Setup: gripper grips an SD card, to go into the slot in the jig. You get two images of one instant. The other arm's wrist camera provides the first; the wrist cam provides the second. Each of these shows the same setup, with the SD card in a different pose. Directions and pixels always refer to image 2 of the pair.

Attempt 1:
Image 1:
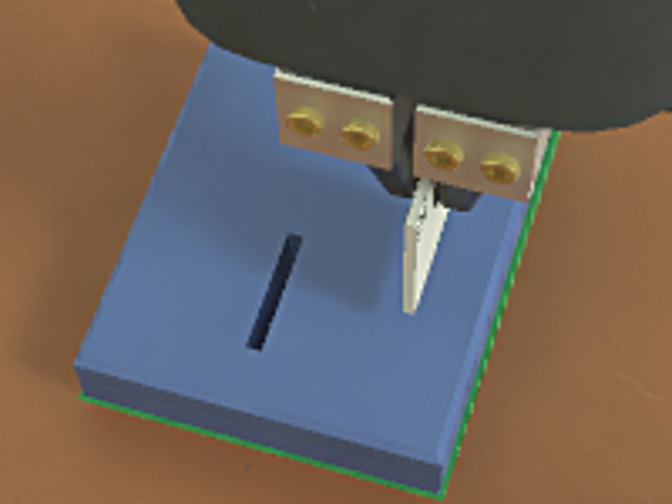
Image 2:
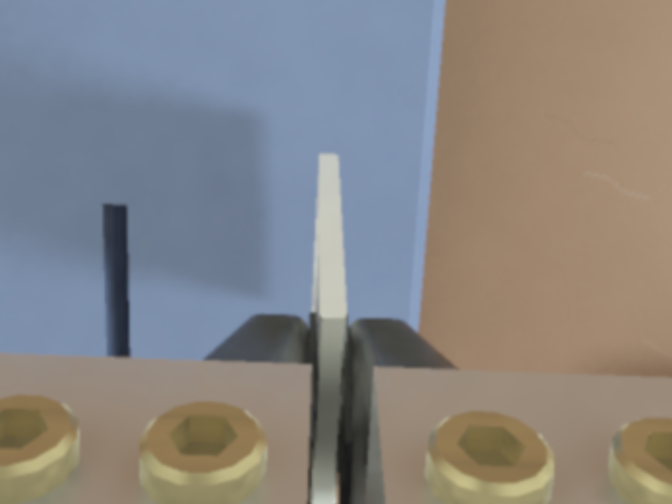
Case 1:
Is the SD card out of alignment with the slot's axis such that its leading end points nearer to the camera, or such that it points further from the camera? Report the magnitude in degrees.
Nearer, 2°

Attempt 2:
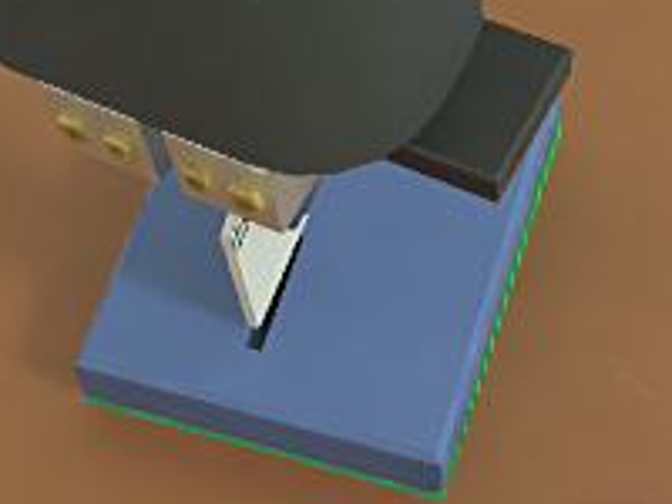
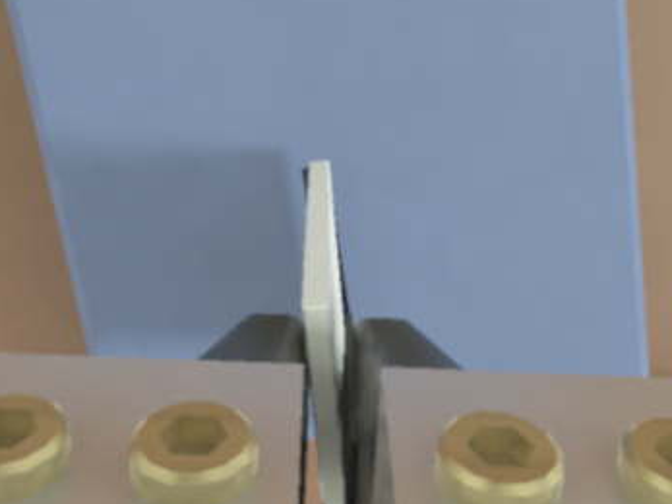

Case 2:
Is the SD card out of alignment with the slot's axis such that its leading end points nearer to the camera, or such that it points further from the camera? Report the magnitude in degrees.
Nearer, 2°

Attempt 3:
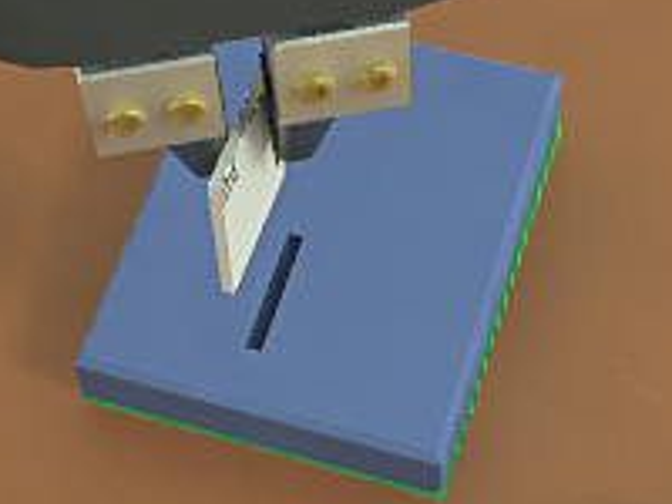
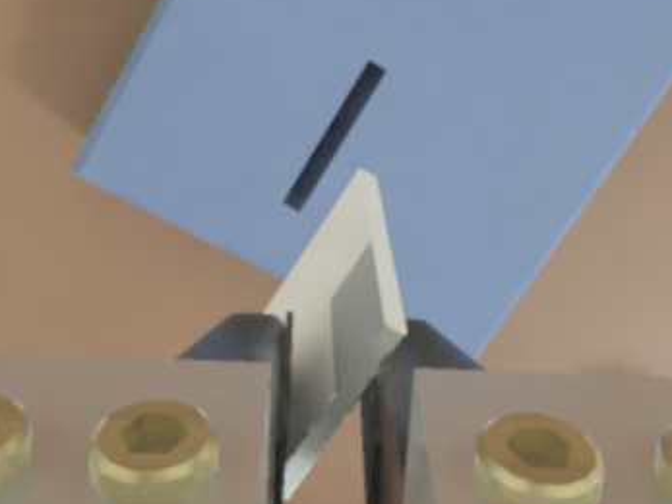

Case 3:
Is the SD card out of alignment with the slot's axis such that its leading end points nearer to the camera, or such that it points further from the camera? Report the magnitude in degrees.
Nearer, 1°

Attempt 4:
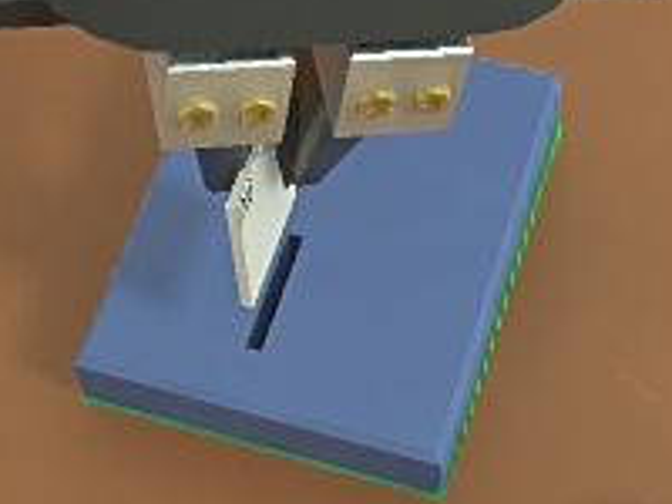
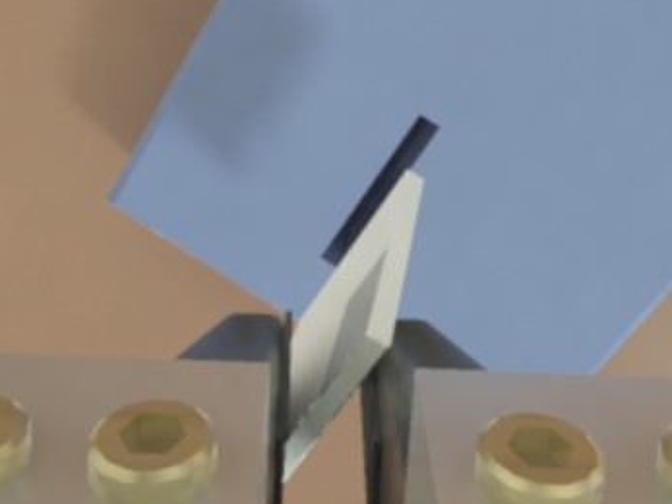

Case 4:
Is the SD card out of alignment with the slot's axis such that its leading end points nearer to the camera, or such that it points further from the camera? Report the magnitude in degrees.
0°

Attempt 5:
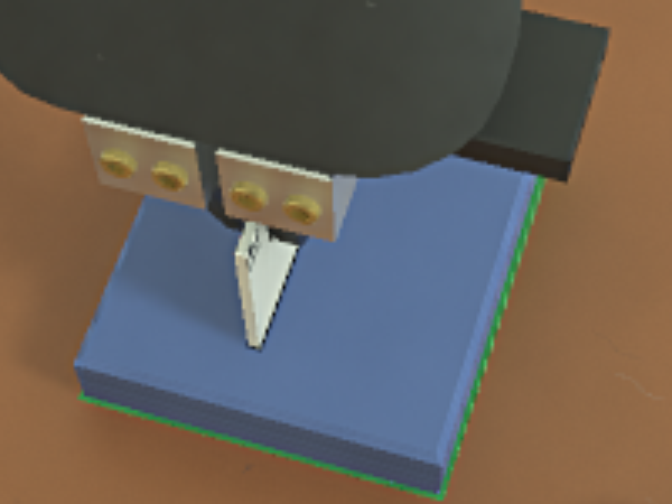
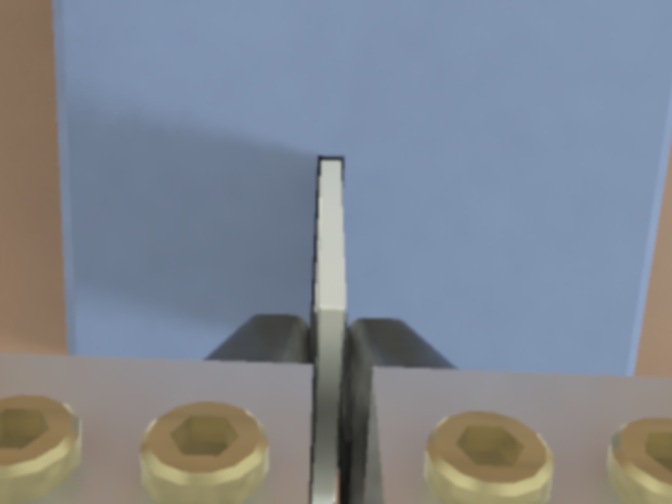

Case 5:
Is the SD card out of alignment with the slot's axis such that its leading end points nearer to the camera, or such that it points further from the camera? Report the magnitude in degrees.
0°
